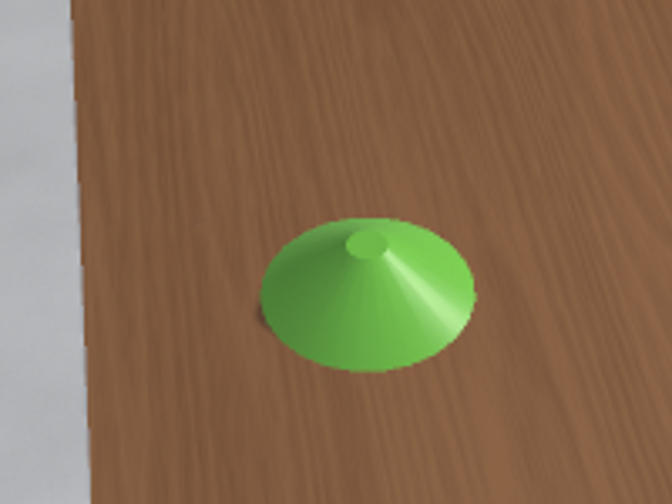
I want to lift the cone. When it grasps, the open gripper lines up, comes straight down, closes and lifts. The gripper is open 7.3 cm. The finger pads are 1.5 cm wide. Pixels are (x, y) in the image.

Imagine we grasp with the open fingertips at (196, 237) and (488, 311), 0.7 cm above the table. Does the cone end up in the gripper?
No.
